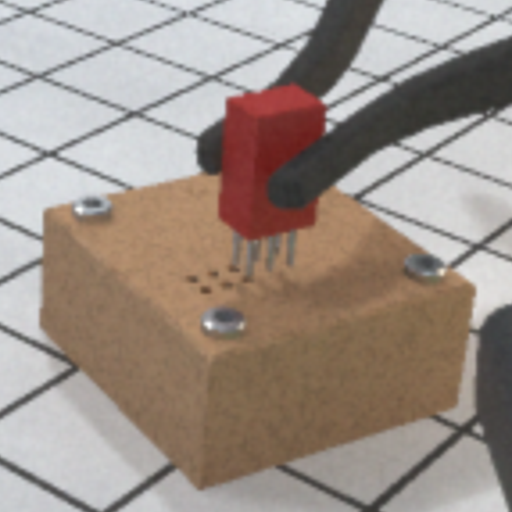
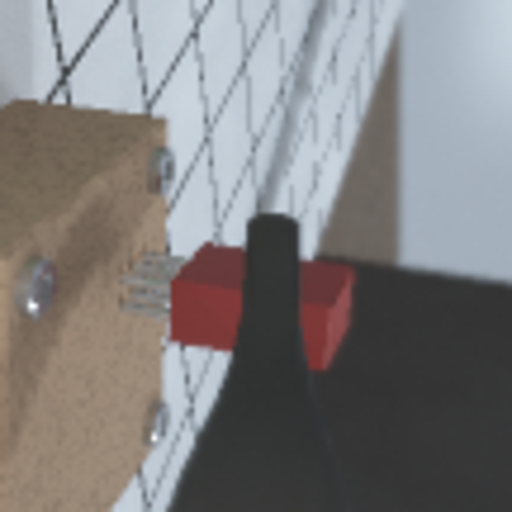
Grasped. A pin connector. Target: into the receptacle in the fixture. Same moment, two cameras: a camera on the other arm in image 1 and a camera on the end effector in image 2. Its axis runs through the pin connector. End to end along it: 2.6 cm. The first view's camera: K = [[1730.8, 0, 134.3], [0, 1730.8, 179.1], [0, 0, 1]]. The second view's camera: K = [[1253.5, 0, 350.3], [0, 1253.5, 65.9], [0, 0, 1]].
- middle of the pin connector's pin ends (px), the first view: (262, 264)
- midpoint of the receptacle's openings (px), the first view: (220, 279)
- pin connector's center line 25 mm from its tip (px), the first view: (276, 104)
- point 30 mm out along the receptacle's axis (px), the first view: (237, 89)
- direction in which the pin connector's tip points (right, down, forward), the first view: [-0.04, 0.90, 0.43]
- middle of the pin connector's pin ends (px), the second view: (133, 280)
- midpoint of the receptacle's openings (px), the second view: (133, 275)
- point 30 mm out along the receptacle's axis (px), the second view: (365, 311)
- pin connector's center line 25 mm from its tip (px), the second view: (334, 316)
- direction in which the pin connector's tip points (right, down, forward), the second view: [-0.97, -0.14, 0.18]
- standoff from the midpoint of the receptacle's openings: 2 mm
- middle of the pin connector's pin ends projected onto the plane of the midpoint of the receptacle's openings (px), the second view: (115, 277)
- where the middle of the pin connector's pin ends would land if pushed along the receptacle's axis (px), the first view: (261, 278)

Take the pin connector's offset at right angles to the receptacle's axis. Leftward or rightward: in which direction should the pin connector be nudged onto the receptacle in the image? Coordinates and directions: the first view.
Leftward

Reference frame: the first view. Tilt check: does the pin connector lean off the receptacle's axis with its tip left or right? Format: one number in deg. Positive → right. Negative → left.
0.9

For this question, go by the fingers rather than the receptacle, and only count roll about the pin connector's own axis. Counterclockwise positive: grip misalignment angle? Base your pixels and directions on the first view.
-13.5°

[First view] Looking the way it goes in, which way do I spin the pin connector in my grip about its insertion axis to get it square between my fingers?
Counterclockwise

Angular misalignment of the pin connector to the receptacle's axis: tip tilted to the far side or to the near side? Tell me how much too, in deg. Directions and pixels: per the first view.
near side, 1.1 deg

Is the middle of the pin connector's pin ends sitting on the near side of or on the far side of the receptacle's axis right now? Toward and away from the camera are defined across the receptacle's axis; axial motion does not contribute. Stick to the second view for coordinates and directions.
near side

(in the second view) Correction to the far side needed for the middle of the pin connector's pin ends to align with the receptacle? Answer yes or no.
yes
